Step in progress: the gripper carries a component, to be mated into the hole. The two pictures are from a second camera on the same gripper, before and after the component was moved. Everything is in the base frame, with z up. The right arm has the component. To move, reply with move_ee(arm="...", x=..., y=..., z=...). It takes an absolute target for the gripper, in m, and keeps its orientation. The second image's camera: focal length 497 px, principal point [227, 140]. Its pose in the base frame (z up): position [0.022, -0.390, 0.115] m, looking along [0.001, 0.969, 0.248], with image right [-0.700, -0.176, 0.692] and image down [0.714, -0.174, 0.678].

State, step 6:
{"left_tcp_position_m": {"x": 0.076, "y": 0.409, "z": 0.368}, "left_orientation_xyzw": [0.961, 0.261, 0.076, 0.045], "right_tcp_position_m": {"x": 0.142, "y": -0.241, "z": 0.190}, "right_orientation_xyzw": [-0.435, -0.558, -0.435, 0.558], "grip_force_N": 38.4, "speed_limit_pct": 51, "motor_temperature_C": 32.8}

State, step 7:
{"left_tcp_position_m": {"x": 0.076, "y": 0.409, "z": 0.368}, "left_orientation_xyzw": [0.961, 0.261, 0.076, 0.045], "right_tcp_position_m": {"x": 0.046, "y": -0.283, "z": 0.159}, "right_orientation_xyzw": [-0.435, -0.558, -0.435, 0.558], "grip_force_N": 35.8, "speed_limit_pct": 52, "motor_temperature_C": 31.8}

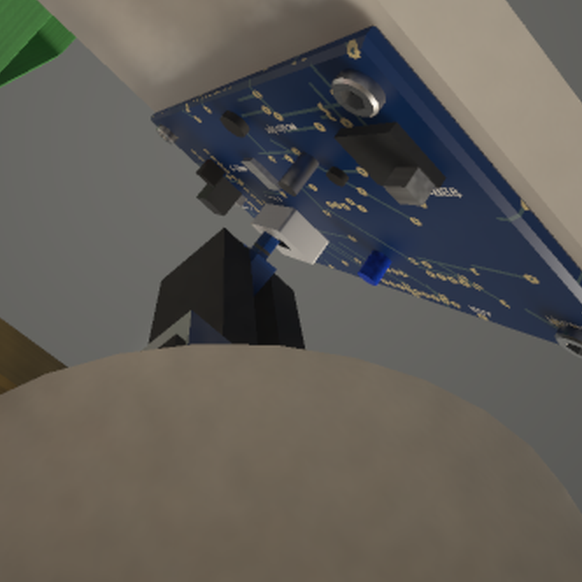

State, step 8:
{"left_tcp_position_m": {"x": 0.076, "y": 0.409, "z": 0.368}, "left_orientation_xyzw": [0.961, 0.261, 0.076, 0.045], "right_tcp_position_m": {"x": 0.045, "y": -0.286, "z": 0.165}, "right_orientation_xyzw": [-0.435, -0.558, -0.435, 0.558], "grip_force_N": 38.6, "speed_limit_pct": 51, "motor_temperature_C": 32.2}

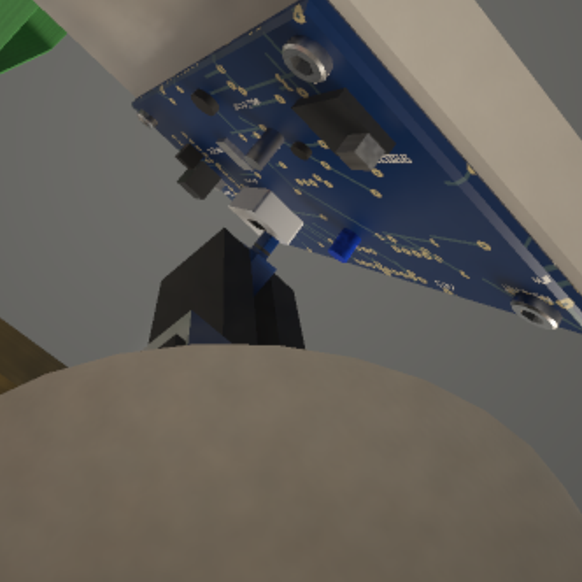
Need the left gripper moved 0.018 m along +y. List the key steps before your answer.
Now at {"x": 0.076, "y": 0.409, "z": 0.368}
Move by {"x": 0.000, "y": 0.018, "z": 0.000}
x: 0.076 + 0.000 = 0.076
y: 0.409 + 0.018 = 0.427
z: 0.368 + 0.000 = 0.368
So: move_ee(arm="left", x=0.076, y=0.427, z=0.368)
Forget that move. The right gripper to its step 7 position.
move_ee(arm="right", x=0.046, y=-0.283, z=0.159)
